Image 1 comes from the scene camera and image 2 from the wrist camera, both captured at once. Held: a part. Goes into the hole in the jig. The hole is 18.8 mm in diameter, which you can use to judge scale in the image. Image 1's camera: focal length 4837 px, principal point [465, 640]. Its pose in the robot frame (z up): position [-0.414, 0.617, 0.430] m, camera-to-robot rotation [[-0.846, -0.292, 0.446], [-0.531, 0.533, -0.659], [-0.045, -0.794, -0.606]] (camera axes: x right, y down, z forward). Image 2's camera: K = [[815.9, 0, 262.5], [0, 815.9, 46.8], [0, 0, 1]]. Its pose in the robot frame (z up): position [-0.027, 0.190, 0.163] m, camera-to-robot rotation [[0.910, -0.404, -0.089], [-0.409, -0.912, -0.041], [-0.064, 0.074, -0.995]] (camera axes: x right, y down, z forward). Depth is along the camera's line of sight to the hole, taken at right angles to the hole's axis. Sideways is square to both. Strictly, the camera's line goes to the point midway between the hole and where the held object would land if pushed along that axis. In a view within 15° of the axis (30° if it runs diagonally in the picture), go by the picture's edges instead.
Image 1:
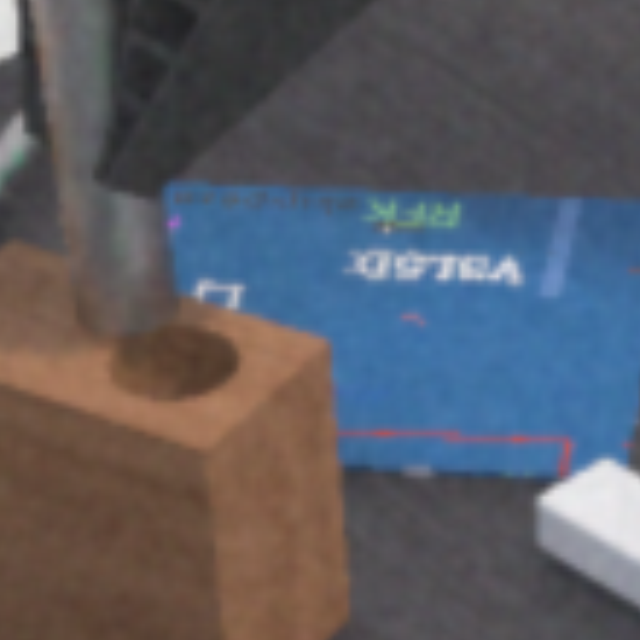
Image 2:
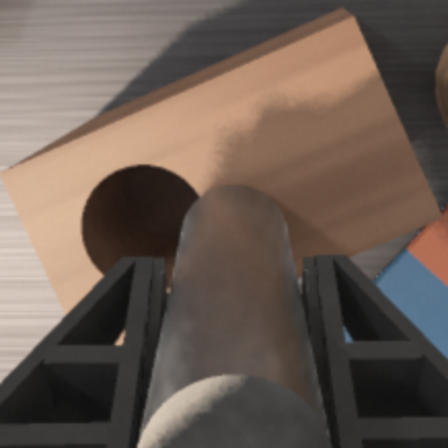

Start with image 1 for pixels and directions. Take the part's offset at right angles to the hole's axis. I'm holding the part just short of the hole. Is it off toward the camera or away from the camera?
It's off away from the camera.

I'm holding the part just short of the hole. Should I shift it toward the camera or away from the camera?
I should shift it toward the camera.

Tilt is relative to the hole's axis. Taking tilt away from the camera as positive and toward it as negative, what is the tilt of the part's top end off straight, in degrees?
+5.6°

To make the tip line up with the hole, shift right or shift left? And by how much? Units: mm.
right, 5.8 mm

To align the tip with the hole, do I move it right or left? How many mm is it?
right, 5.8 mm

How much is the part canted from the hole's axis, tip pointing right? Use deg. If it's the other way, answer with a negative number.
1.6

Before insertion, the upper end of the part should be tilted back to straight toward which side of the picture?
Right

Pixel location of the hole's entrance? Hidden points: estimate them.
[174, 363]

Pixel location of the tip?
[128, 310]

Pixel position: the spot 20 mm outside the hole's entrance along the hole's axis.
[162, 243]

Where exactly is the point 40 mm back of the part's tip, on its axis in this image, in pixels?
[93, 56]

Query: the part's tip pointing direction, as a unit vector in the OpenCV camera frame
[0.08, 0.85, 0.53]

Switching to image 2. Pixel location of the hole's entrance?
[144, 228]

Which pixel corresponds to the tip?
[234, 236]

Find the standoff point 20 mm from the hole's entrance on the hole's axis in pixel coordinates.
[110, 277]

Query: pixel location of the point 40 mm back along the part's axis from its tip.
[234, 377]

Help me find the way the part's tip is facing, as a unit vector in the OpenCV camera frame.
[-0.03, -0.09, 1.00]

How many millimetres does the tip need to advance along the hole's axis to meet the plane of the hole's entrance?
1.8 mm

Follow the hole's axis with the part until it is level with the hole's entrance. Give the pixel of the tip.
[235, 232]

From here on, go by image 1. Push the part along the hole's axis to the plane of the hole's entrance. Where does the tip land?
[129, 321]
